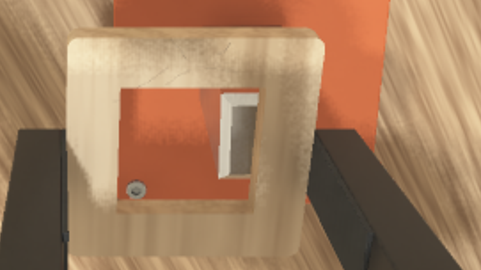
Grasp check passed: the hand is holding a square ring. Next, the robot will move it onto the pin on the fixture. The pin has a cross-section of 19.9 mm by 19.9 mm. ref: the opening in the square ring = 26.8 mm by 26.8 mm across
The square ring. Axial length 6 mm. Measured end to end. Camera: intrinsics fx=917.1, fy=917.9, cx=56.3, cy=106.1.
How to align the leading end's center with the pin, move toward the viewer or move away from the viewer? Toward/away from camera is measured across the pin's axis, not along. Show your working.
Leading end at [185, 139], pin at [268, 140]
Gap along the axis ≈ 13.1 mm
Pushed straight on, it lands at [180, 112]
Its miss has a component of 50.0 px toward the viewer
Scale that way ≈ 4.34 px/mm
Offset = 50.0 / 4.34 = 11.5 mm
Final answer: away

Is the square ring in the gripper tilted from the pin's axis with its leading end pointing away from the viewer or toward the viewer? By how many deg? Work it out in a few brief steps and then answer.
If it were straight, the square ring would be seen about 26° from end-on
It's seen about 28° from end-on
Its tail end leans 28 - 26 = 2° away from the viewer, so its leading end points toward the viewer
Final answer: toward, 2 deg

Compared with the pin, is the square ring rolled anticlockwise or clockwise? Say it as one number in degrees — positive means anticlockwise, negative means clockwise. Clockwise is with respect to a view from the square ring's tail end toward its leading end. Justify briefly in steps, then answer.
Across its leading end, its midline runs from [66, 139] to [304, 139]
Matched to the pin, that would run from [66, 144] to [304, 135]
So it's rolled about 2° clockwise
Final answer: -2

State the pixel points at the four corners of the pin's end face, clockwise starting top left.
[231, 106], [310, 104], [304, 173], [229, 174]

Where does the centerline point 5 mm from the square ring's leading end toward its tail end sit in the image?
[188, 151]

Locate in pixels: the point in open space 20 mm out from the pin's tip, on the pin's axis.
[286, 185]

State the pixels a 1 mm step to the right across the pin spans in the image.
4.9

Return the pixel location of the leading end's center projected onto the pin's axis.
[279, 169]

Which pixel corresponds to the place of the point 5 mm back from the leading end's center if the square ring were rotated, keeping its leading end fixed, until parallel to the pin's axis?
[187, 151]

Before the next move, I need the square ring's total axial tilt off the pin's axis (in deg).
3 deg
